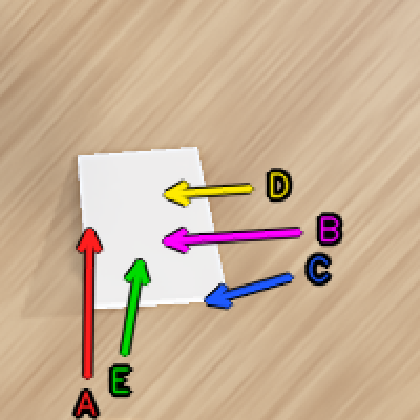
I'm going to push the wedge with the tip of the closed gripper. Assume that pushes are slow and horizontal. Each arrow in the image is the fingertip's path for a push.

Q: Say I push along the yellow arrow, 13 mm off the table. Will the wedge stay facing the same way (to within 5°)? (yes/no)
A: no
